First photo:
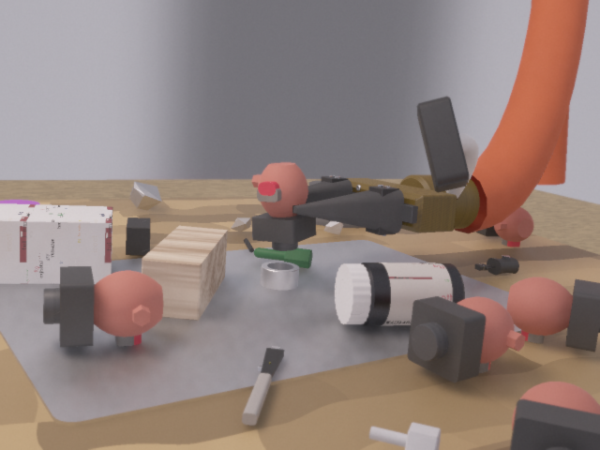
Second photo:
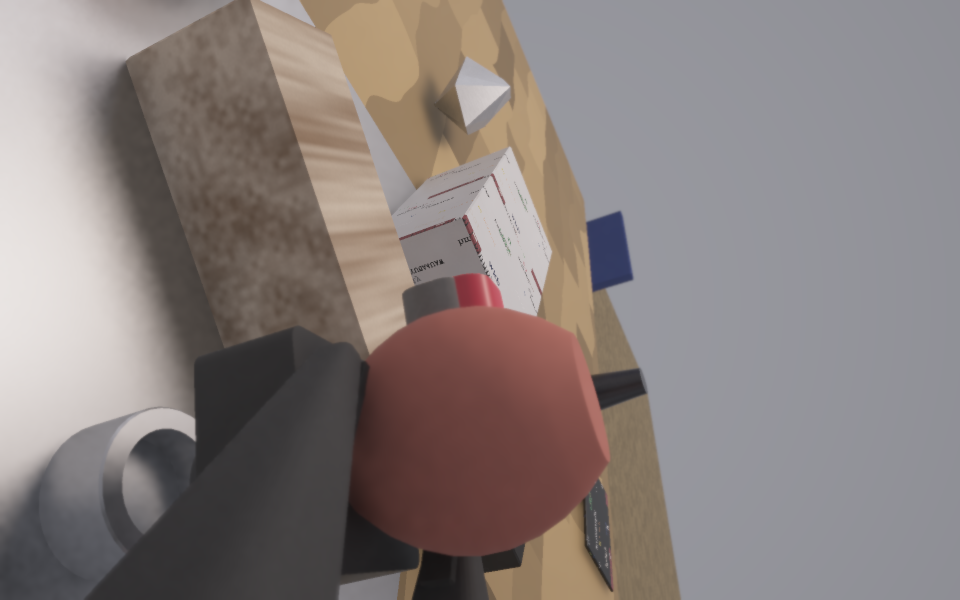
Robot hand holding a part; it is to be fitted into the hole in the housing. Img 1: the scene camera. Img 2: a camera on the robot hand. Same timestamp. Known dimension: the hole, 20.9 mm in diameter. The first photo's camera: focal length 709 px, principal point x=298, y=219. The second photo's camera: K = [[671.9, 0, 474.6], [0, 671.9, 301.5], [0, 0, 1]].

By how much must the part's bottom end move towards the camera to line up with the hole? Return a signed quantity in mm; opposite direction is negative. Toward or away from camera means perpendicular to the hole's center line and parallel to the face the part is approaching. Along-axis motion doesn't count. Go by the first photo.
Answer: 2.8

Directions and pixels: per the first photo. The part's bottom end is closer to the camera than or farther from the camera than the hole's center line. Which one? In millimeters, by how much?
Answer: farther, 2.8 mm

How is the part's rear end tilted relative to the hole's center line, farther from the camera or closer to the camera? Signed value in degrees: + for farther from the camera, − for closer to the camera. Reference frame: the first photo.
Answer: 1
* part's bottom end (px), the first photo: x=285, y=248
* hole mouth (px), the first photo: x=280, y=266
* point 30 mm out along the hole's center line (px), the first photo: x=283, y=228
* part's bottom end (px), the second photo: x=227, y=490
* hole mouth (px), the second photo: x=170, y=484
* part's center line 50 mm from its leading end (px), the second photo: x=497, y=420
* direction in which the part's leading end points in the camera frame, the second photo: [-0.94, 0.28, 0.21]
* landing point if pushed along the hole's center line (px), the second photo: x=166, y=505
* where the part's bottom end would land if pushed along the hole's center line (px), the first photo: x=283, y=265
